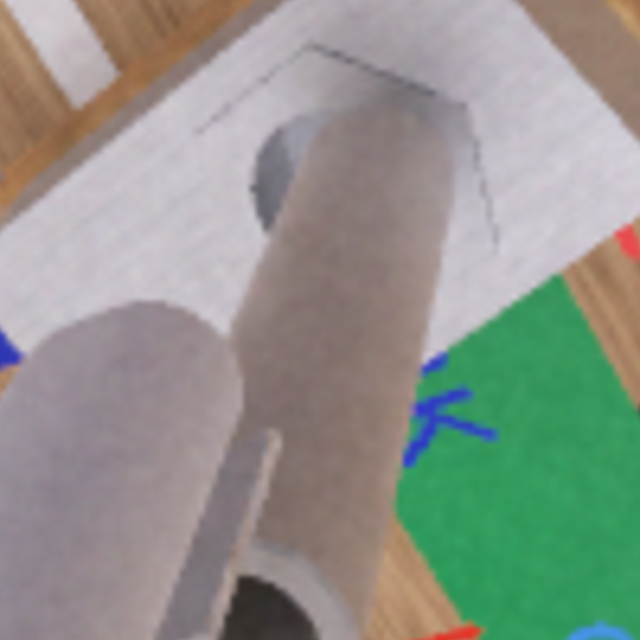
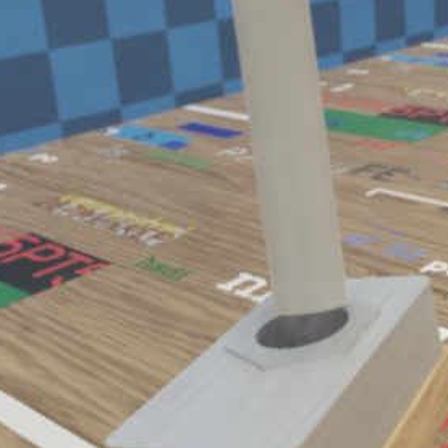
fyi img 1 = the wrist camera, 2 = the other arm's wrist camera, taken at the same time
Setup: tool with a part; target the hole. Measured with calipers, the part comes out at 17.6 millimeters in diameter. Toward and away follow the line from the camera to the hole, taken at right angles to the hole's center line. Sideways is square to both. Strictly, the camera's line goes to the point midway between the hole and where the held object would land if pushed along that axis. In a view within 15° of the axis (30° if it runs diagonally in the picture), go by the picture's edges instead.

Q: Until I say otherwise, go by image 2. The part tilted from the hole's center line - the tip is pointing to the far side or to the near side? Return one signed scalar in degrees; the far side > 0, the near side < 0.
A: -13
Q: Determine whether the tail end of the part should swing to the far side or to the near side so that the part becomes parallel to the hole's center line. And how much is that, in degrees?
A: Near side, 13 deg
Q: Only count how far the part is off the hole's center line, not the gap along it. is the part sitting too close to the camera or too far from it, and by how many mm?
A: too far from the camera, 4.7 mm
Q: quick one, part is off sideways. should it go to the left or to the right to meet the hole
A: to the left
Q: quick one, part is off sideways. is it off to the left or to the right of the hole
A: to the right
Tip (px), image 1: (377, 181)
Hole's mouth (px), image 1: (344, 197)
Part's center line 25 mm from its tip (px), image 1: (356, 250)
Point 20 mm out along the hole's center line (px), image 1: (297, 281)
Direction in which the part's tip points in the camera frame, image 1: [0.05, -0.26, 0.96]
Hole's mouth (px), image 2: (302, 326)
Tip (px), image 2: (311, 307)
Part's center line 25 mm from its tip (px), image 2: (297, 202)
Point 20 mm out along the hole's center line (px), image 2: (283, 246)
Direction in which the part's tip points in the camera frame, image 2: [0.13, 0.99, 0.05]
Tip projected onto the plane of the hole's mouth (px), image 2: (313, 315)
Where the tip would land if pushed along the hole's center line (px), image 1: (382, 172)
